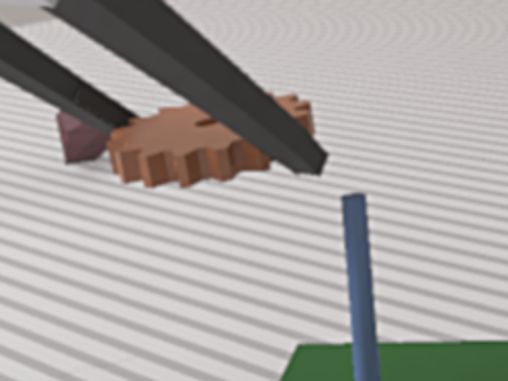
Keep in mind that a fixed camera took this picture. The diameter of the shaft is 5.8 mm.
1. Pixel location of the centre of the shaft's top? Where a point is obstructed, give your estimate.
(353, 196)
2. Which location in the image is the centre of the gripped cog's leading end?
(214, 153)
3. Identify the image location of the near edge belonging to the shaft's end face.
(354, 199)
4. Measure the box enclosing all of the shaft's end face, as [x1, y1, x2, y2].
[340, 192, 366, 199]
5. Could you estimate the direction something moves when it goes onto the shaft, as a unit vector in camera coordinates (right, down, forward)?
[0.09, 0.97, 0.22]
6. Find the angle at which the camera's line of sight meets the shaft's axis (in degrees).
75°
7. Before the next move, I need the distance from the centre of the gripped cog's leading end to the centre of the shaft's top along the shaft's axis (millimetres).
10 mm
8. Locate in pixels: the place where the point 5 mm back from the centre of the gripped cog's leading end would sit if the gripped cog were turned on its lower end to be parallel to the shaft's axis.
(212, 131)
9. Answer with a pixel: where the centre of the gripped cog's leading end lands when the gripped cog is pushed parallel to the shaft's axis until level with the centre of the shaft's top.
(218, 196)
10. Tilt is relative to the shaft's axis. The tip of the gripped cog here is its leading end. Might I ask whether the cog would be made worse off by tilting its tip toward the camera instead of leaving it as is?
No
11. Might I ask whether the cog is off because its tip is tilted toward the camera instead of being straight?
No
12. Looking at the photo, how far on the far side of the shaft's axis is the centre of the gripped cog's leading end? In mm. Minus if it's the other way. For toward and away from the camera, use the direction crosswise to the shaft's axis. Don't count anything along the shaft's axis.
11
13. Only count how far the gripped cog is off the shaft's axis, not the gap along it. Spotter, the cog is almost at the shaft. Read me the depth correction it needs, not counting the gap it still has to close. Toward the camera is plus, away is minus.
+11 mm
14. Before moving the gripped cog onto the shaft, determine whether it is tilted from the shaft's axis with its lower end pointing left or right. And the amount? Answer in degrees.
Right, 5°
